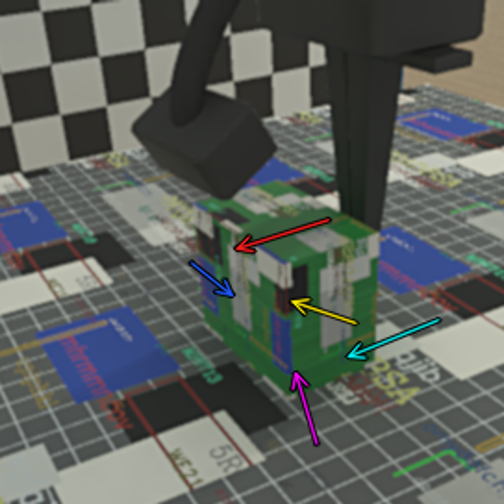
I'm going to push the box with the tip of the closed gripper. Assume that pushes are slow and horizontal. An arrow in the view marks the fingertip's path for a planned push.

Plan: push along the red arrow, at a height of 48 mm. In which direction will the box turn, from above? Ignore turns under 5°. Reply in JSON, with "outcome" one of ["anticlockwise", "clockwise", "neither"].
{"outcome": "anticlockwise"}

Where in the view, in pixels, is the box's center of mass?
(283, 283)
